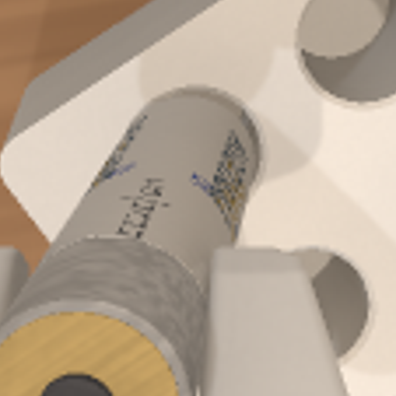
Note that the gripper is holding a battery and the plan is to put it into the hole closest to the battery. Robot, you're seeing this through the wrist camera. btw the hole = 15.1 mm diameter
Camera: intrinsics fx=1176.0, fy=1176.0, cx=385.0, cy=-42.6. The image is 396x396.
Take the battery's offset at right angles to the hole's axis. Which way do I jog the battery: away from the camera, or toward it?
away
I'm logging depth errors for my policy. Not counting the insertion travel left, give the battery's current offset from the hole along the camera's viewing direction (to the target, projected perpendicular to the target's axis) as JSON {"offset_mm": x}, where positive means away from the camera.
{"offset_mm": -2.1}
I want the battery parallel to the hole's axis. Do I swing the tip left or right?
left
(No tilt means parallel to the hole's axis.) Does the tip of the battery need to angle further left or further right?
Further left
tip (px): [188, 160]
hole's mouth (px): [194, 157]
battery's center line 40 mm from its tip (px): [110, 334]
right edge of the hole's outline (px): [261, 146]
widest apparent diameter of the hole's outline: 136 px
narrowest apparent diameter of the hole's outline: 127 px
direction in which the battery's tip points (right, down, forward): [-0.03, -0.15, 0.99]
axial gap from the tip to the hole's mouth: 7.2 mm
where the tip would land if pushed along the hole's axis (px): [185, 140]
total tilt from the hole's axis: 10°
